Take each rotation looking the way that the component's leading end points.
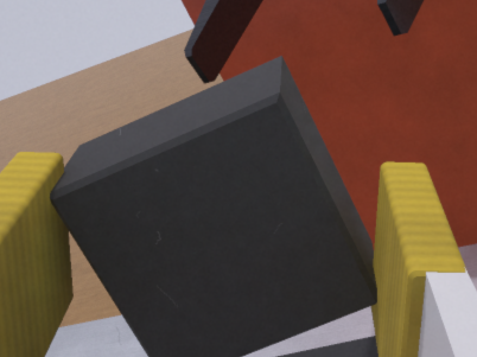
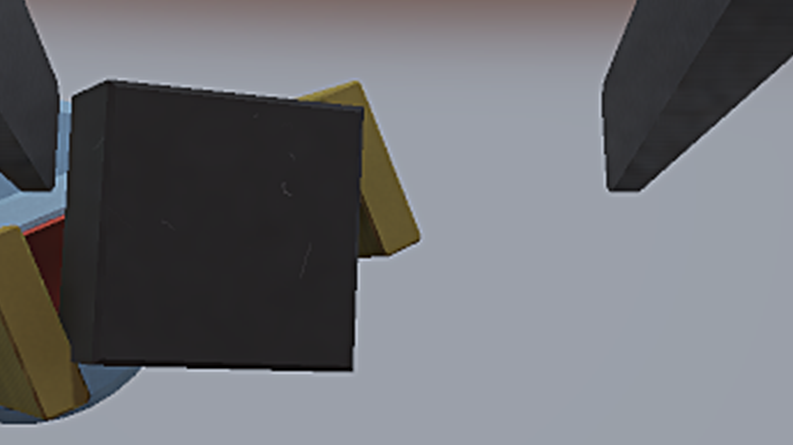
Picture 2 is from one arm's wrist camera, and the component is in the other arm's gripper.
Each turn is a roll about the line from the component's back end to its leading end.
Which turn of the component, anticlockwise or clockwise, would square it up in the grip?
clockwise
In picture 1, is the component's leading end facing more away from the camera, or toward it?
away
